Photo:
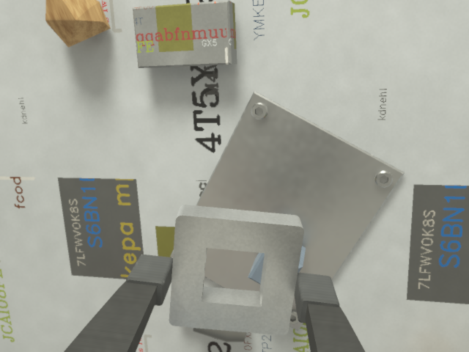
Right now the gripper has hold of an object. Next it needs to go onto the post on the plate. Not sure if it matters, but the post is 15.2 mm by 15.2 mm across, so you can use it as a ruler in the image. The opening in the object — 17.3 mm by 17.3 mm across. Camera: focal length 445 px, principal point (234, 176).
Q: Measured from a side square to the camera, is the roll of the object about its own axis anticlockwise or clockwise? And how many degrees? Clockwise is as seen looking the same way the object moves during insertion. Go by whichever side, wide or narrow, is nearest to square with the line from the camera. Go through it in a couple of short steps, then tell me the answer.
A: Across its leading end, its midline runs from (175, 258) to (292, 269)
Square to the camera, that would run from (175, 263) to (292, 264)
So it's rolled about 5° clockwise
Answer: 5° clockwise

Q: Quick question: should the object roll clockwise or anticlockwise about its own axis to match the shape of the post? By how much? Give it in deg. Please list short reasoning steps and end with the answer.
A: Across its leading end, its midline runs from (175, 258) to (292, 269)
Matched to the post, that would run from (181, 239) to (285, 287)
So it's rolled about 21° anticlockwise
Answer: 21° clockwise

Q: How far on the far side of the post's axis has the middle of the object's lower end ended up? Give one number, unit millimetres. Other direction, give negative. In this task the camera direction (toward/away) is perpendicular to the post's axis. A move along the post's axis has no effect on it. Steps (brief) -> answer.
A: Leading end at (234, 263), post at (274, 273)
Gap along the axis ≈ 29.7 mm
Pushed straight on, it lands at (252, 228)
Its miss has a component of 33.8 px nearer to the camera
Scale that way ≈ 2.47 px/mm
Offset = 33.8 / 2.47 = 13.7 mm
Answer: -13.7

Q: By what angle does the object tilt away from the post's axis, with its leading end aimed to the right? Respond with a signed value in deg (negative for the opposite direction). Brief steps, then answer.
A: Leading end at (234, 263)
10 mm back along its center line: (234, 281)
If it were straight, that would be at (226, 279)
The difference has a component of 7.7 px to the right
At about 3.57 px/mm, that's 7.7 / 3.57 = 2.2 mm
Its back end leans asin(2.2 / 10) = 13° that way, so its leading end points to the left
Answer: -13

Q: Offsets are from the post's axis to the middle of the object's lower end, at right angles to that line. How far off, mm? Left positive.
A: 13.5 mm

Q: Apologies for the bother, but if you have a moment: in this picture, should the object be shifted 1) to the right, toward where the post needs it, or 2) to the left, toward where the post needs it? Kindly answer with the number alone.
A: 1

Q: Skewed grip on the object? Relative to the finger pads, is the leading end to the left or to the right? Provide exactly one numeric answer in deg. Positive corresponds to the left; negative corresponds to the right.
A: 3
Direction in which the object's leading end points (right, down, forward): [0.00, -0.30, 0.95]
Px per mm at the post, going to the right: 2.7
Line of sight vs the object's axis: 29°
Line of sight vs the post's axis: 28°
